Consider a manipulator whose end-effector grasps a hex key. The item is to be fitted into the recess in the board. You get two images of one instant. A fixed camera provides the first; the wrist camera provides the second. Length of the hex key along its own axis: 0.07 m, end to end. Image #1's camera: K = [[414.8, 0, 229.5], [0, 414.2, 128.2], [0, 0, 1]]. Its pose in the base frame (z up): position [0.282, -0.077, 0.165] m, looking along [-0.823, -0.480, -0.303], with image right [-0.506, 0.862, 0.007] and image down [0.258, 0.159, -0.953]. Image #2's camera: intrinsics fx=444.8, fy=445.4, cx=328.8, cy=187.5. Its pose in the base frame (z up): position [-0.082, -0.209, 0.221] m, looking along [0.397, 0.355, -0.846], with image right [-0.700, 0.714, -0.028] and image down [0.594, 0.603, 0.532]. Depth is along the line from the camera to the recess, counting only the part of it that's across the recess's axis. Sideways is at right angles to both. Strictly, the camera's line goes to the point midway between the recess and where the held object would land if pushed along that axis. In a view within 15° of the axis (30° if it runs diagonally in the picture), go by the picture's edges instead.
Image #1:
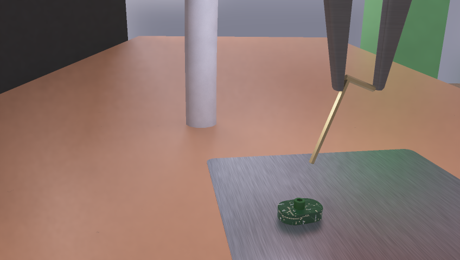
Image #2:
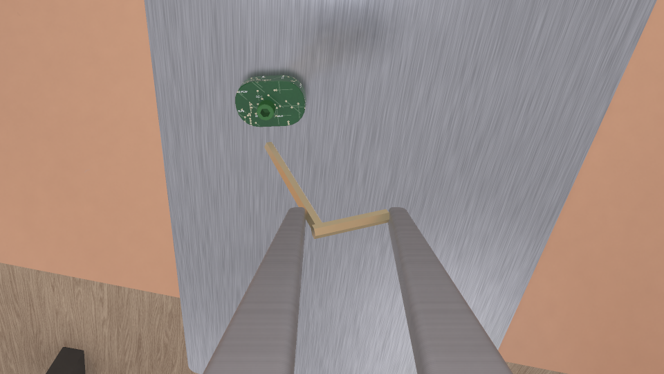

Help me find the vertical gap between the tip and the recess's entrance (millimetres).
31.3 mm
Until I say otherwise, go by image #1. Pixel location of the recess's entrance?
[299, 200]
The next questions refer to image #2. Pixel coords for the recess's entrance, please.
[265, 112]
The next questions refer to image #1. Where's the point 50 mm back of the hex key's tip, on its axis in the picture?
[338, 101]
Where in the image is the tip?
[311, 163]
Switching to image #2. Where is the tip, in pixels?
[269, 145]
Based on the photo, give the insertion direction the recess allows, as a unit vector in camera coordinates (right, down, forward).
[0.03, -0.53, 0.85]
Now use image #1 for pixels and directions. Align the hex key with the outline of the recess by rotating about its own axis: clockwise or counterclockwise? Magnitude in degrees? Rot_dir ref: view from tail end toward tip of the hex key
Unclear from this view: somewhere between 2 degrees clockwise and 26 degrees counterclockwise. I'd look again from closer, or from another side.
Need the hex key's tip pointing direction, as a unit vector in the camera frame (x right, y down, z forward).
[-0.36, 0.92, 0.16]
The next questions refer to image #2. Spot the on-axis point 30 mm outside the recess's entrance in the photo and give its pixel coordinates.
[254, 139]
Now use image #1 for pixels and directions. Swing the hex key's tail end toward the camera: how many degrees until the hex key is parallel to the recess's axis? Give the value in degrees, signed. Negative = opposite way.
12
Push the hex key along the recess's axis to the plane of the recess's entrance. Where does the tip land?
[308, 200]
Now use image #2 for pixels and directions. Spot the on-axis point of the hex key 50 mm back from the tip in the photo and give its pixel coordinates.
[303, 202]
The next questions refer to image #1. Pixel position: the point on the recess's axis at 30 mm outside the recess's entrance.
[301, 164]
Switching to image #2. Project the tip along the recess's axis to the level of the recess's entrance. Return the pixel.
[278, 117]
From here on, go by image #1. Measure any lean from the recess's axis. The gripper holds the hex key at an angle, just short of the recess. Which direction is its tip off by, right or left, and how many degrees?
Left, 19 degrees
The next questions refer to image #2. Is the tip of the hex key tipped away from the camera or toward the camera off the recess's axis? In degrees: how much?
away, 10 degrees
